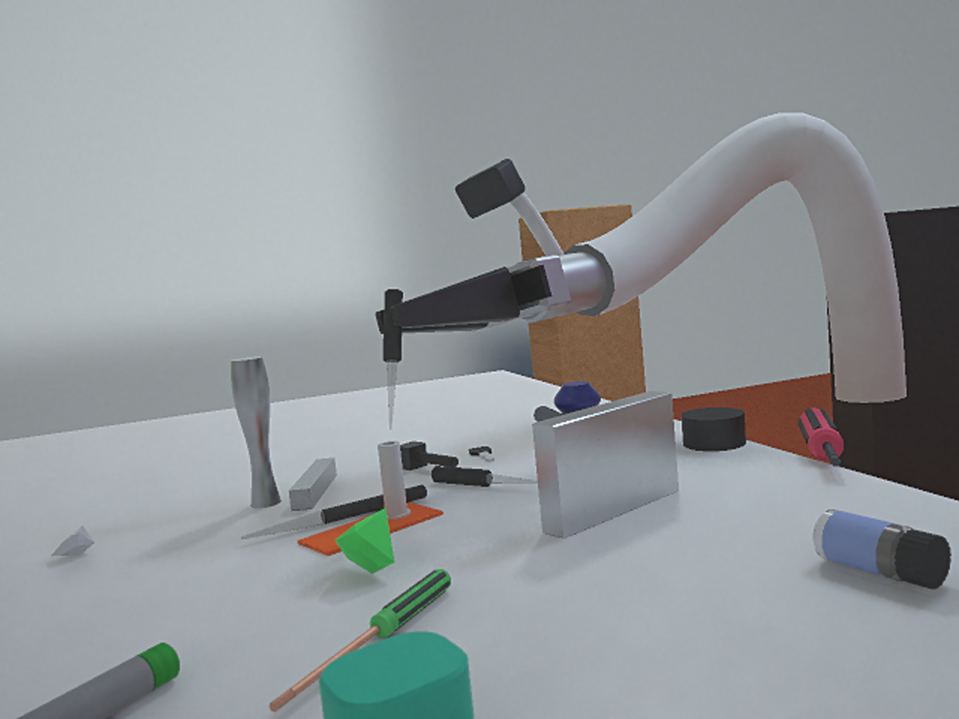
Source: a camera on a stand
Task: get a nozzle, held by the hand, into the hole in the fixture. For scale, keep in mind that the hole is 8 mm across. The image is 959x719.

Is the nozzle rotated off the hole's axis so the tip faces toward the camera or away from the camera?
Toward
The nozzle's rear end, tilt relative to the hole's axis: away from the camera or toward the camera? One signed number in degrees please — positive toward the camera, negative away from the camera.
-19
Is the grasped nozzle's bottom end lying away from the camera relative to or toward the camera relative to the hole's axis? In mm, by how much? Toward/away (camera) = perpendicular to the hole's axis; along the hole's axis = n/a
Unclear from this view: somewhere between 1.0 mm toward and 19.0 mm away. I'd look again from closer, or from another side.
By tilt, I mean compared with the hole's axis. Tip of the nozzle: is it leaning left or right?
Left.
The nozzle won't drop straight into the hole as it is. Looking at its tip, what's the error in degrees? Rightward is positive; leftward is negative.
-8°
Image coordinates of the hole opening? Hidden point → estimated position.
(388, 443)
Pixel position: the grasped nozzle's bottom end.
(390, 428)
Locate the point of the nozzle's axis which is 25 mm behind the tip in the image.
(391, 391)
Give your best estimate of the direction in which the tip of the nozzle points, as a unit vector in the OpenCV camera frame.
[0.01, 0.97, -0.23]
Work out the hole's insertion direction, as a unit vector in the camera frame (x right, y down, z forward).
[0.10, 0.99, 0.11]
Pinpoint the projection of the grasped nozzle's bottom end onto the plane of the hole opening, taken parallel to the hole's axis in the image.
(392, 442)
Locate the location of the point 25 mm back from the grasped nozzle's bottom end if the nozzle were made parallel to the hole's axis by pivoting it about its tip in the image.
(386, 391)
